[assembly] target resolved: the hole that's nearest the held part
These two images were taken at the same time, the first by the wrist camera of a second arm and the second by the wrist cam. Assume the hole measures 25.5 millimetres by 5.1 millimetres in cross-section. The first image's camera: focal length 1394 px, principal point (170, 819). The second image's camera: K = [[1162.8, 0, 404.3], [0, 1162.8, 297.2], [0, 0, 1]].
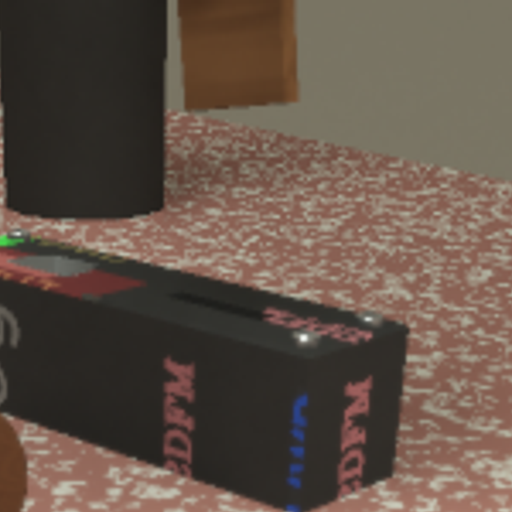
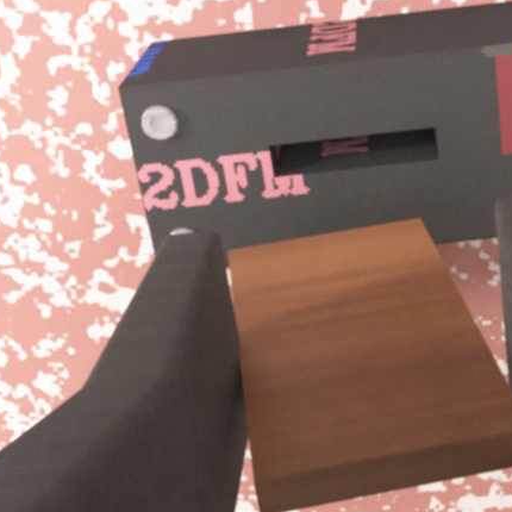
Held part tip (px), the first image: (240, 107)
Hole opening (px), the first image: (220, 306)
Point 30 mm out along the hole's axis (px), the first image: (226, 138)
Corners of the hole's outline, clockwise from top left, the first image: (164, 296), (182, 292), (278, 316), (261, 320)
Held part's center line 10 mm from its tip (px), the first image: (237, 44)
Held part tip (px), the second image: (326, 247)
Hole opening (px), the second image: (354, 152)
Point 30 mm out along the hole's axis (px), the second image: (351, 226)
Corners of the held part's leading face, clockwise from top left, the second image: (227, 249), (419, 217), (422, 244), (232, 277)
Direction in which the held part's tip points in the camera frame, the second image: [-0.18, -0.42, 0.89]
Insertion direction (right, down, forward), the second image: [-0.03, -0.43, 0.90]
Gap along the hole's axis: 36 mm
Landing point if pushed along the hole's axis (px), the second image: (334, 156)
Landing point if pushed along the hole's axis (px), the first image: (232, 308)
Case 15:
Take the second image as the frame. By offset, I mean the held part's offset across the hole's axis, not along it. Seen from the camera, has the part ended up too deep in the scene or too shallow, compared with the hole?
Too deep
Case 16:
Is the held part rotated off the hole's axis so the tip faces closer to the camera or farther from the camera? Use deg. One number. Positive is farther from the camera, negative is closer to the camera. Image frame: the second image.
1
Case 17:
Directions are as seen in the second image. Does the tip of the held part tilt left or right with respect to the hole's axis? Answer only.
Left
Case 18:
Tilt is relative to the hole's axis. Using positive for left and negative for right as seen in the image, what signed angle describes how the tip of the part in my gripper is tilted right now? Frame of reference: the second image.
9°
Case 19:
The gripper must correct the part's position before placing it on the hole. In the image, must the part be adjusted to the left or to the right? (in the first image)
To the left
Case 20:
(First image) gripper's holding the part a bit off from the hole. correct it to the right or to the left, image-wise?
to the left
